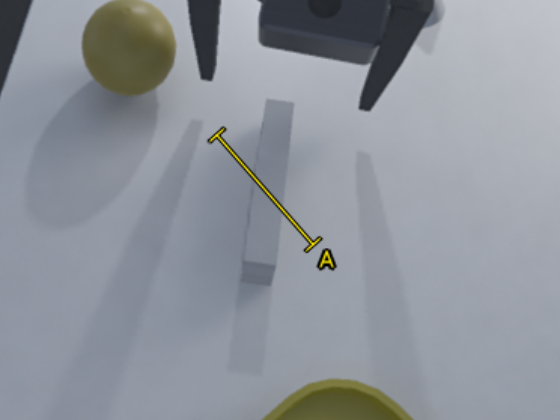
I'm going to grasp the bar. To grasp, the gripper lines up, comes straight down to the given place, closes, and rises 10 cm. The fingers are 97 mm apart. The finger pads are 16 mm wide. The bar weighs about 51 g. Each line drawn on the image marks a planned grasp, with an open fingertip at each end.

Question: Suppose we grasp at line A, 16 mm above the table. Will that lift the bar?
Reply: Yes.
